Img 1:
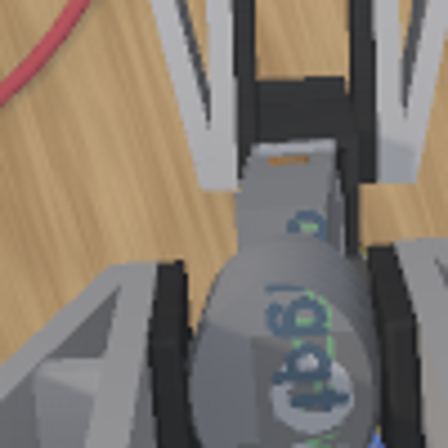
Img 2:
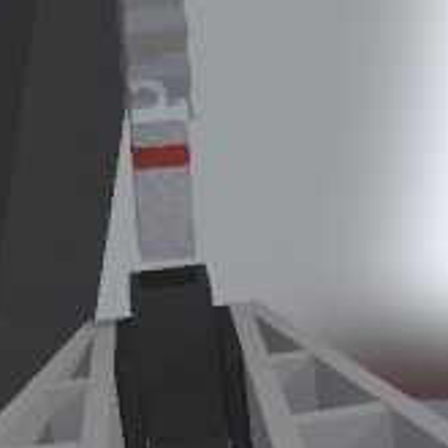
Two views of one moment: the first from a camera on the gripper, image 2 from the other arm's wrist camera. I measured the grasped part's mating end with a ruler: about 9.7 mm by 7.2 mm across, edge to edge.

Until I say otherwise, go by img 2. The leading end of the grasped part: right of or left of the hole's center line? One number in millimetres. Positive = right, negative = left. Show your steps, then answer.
Tip at [166, 252], hole at [168, 277]
Gap along the axis ≈ 3.1 mm
Pushed straight in, it lands at [169, 274]
Its miss has a component of 1.1 px right
Scale that way ≈ 7.48 px/mm
Offset = 1.1 / 7.48 = 0.1 mm
Answer: 0.1
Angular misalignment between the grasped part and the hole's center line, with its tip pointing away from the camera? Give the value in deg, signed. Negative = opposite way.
2
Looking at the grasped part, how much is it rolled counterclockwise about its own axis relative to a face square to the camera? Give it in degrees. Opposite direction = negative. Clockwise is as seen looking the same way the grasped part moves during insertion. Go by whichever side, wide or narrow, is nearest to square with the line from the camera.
3
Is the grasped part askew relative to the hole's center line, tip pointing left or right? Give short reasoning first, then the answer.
Tip at [166, 252]
30 mm back along its center line: [150, 28]
If it were straight, that would be at [138, 29]
The difference has a component of 11.7 px right
At about 7.55 px/mm, that's 11.7 / 7.55 = 1.5 mm
Its back end leans asin(1.5 / 30) = 3° that way, so its tip points left
Answer: left
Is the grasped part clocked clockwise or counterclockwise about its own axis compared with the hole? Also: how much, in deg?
3° counterclockwise
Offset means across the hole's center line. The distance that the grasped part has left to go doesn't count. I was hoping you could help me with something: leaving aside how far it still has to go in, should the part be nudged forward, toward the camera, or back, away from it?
forward
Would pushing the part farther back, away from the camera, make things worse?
Yes
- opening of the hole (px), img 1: [309, 199]
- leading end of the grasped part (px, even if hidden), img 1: [309, 226]
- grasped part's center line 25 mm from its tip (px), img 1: [299, 285]
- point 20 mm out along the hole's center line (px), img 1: [313, 248]
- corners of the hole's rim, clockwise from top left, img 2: [140, 273], [194, 266], [197, 282], [140, 289]
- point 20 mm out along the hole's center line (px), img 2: [150, 129]
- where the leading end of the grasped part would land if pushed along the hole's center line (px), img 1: [308, 219]
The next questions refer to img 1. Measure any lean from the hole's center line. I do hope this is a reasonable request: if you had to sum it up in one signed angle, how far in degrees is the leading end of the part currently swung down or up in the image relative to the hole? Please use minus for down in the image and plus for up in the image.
-2°
